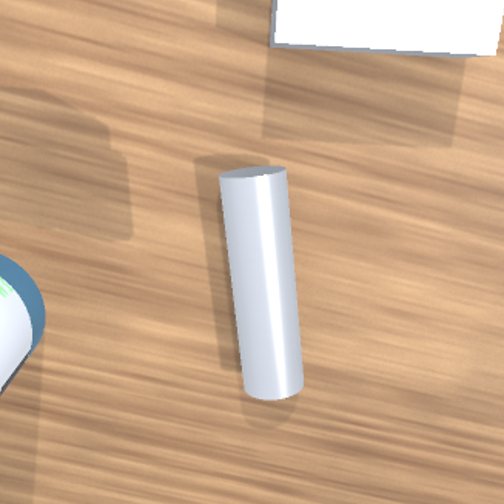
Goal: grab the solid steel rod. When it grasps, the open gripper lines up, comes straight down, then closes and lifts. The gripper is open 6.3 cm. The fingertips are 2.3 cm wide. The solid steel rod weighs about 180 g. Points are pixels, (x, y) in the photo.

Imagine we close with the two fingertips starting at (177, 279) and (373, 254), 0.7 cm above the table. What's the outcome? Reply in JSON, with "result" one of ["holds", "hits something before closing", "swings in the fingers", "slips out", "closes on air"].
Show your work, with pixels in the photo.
Way in: clear.
The fingers overlap it by 1.3 cm from their tips.
Width at the pads: 1.9 cm
Once gripped, the pads press on it head-on.
Weight: about 180 g
Center of mass: (263, 284), 0.4 cm horizontally from the middle of where it's gripped
The pads can hold that.
Answer: {"result": "holds"}
